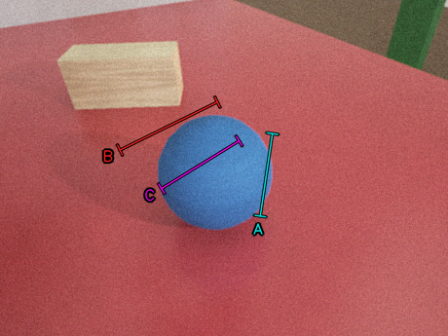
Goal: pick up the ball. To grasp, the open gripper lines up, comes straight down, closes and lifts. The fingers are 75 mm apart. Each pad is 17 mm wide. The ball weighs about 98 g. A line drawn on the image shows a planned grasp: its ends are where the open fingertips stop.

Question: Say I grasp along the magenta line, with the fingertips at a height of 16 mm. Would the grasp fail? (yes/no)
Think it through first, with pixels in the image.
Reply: Open fingertips: (161, 188) and (239, 140)
Way in: a finger hits the ball at (161, 153).
Answer: yes
